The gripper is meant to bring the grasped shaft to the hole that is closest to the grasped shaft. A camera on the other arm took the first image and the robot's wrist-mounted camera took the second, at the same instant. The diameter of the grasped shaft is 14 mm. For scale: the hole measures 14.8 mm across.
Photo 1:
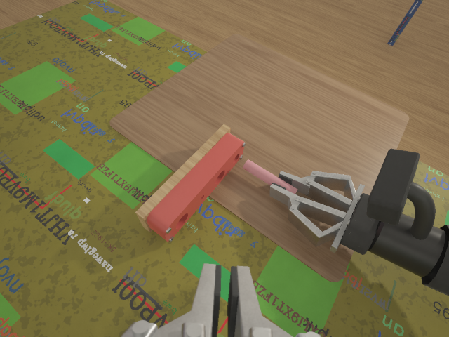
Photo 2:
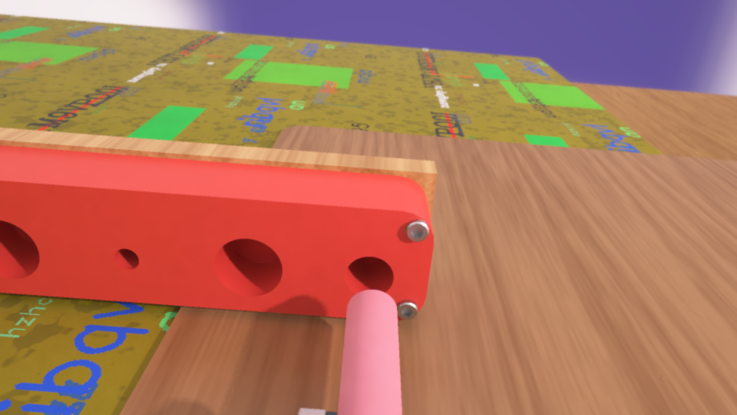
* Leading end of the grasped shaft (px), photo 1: (245, 164)
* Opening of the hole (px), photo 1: (236, 158)
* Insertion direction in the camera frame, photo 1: [-0.81, -0.52, 0.26]
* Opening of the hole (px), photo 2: (369, 277)
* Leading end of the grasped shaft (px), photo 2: (372, 310)
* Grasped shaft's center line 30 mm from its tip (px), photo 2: (370, 390)
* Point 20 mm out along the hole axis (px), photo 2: (367, 318)
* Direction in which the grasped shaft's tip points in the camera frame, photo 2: [0.02, -0.44, 0.90]
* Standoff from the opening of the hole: 14.6 mm
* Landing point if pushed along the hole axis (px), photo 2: (372, 280)
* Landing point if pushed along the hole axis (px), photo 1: (236, 158)
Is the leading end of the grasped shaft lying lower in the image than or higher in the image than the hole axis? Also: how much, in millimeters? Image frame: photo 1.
Higher, 0.3 mm
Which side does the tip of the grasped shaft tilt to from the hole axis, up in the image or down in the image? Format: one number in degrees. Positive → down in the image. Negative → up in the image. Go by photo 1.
+0.2
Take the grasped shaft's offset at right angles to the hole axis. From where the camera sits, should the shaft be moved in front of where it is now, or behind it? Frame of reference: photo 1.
in front
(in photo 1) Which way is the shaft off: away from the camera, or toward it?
away
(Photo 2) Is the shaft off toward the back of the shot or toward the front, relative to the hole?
Toward the back
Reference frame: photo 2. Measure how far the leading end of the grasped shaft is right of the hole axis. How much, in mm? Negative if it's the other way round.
+1.1
